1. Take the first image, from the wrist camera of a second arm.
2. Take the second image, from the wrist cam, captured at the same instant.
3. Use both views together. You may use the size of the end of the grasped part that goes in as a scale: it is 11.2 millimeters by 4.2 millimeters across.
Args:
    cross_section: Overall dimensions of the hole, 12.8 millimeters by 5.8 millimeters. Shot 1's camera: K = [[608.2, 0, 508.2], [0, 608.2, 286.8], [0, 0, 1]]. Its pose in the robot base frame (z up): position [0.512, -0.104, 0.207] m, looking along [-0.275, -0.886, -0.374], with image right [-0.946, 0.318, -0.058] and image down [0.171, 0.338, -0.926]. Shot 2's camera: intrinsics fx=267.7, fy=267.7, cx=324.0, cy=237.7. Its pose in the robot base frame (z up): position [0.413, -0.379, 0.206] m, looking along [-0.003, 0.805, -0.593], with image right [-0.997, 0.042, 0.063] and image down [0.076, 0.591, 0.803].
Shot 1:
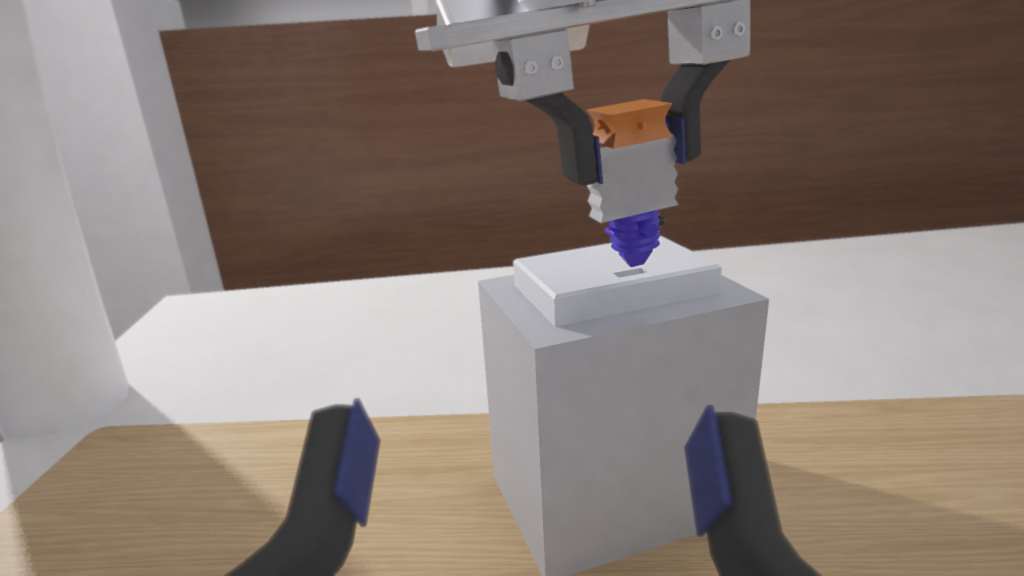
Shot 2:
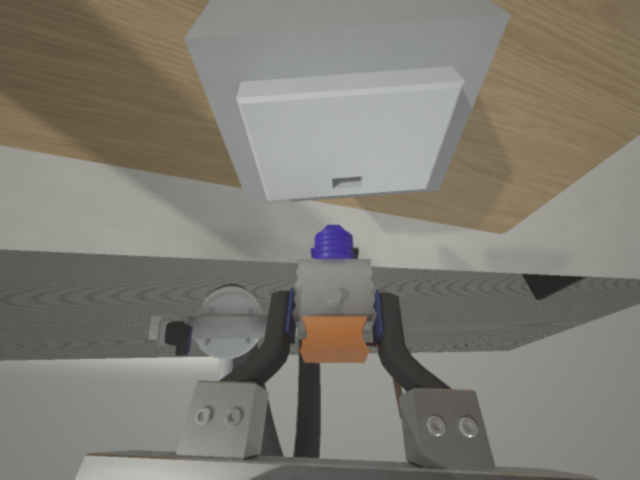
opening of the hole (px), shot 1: [630, 272]
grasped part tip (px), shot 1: [636, 265]
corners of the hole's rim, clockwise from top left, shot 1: [612, 273], [641, 267], [648, 272], [619, 277]
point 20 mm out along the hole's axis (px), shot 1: [631, 223]
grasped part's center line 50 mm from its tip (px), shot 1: [629, 123]
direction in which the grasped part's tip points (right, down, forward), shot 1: [0.13, 0.91, 0.40]
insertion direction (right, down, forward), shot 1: [0.06, 0.93, 0.37]
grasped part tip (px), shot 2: [333, 225]
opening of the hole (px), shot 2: [347, 182]
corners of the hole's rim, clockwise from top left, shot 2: [332, 178], [363, 176], [362, 186], [332, 188]
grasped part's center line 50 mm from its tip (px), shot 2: [334, 340]
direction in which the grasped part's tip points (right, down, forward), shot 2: [0.01, -0.81, 0.59]
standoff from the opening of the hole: 9.6 mm
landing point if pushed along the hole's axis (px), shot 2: [331, 210]
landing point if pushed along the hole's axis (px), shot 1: [635, 290]
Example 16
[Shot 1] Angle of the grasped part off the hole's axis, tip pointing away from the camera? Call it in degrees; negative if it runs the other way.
2
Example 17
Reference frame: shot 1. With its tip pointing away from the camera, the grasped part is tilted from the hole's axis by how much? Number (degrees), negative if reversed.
2
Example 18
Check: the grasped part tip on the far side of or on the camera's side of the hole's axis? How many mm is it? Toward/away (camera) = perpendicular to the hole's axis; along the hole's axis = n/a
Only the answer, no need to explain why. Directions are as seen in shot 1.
camera's side, 17.6 mm
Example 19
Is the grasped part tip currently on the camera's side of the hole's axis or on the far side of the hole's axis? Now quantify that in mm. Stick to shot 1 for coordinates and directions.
camera's side, 17.6 mm
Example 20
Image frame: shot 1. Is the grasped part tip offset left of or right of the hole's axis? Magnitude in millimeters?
right, 2.1 mm
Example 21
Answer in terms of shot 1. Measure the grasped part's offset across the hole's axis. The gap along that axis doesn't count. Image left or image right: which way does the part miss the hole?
Image right
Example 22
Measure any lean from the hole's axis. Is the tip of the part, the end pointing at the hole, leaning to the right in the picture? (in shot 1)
Yes
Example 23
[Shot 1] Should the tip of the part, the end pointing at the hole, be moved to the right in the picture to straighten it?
No
